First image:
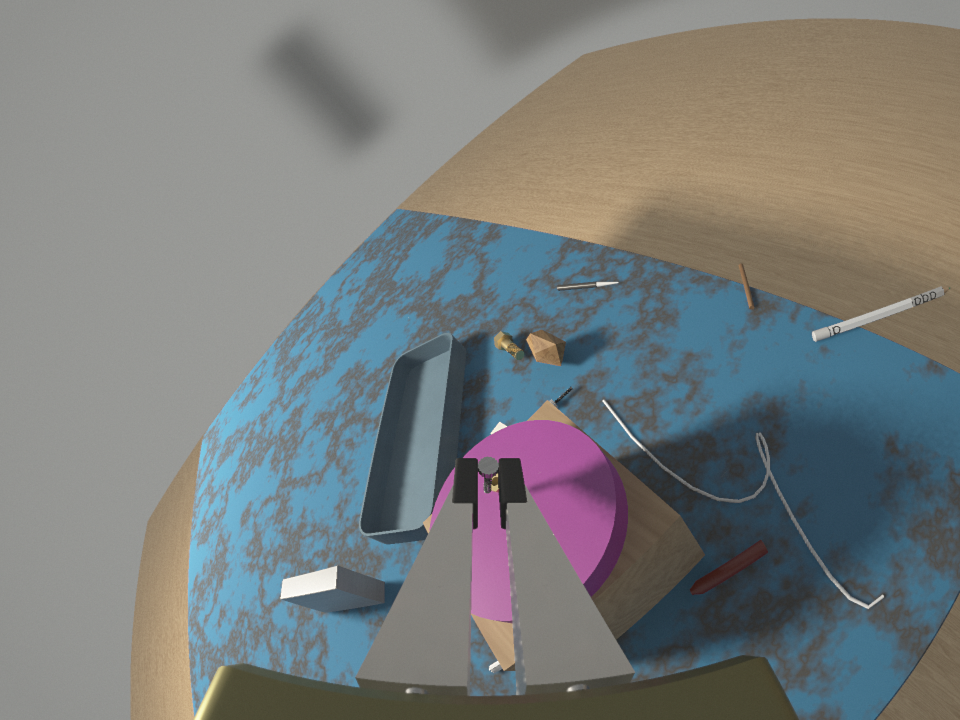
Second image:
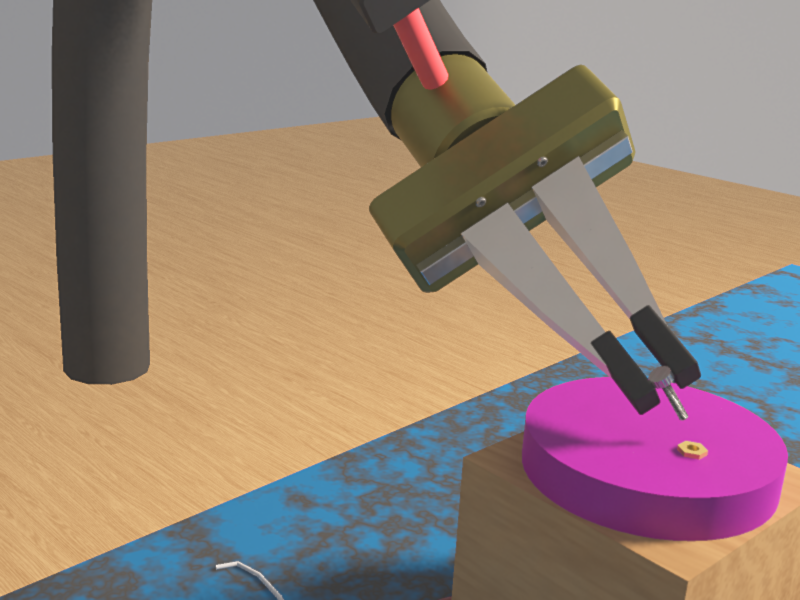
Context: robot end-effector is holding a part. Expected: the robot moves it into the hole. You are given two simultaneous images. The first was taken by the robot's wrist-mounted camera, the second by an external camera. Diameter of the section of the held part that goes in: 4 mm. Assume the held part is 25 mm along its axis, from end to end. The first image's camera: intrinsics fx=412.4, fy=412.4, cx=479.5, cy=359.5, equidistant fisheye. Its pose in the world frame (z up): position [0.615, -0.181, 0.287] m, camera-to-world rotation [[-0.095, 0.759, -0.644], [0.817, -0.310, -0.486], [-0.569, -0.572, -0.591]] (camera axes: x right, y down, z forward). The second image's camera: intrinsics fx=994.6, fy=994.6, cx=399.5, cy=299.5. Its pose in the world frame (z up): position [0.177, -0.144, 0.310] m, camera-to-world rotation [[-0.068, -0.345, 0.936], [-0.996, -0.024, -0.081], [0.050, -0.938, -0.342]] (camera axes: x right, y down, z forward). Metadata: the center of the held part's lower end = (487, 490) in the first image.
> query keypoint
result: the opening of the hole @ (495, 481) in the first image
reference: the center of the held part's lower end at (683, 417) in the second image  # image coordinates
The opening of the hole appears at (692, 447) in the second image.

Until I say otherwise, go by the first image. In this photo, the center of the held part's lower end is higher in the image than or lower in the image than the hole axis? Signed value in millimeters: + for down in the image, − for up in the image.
6.1
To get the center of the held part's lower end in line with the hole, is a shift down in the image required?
No
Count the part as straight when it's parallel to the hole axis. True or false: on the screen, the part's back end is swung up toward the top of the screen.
True
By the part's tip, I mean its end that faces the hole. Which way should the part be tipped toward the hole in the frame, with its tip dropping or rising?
rising
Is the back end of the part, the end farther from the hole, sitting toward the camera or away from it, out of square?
Toward the camera
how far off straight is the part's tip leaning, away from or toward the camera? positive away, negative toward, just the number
+26°
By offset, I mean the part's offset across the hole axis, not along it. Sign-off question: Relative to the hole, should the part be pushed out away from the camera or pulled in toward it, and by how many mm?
Out away from the camera, 7.0 mm
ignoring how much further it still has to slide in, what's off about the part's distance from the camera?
it's too close
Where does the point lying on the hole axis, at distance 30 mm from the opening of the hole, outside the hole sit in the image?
(461, 457)
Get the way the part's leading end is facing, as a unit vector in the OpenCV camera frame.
[0.00, 0.71, 0.70]
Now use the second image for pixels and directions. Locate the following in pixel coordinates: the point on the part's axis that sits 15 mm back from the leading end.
(669, 391)
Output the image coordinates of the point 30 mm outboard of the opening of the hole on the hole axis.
(704, 380)
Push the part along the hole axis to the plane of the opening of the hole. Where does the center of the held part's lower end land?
(680, 437)
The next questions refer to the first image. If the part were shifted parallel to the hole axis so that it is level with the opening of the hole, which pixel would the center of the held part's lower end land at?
(497, 496)
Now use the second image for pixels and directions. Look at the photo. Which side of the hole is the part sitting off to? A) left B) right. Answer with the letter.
A
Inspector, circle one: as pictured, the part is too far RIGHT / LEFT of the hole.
Left
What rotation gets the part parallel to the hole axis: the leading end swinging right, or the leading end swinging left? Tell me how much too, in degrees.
29° left
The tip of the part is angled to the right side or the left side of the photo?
It is angled to the right side.
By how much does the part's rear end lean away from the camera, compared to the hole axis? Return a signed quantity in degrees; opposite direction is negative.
-20
